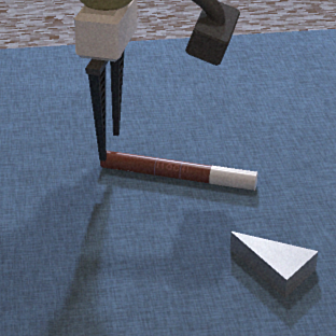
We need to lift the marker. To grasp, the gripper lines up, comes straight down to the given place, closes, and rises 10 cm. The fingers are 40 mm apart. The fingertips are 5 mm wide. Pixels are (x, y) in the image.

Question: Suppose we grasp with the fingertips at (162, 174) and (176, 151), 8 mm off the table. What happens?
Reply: It's held firmly, and lifts cleanly.
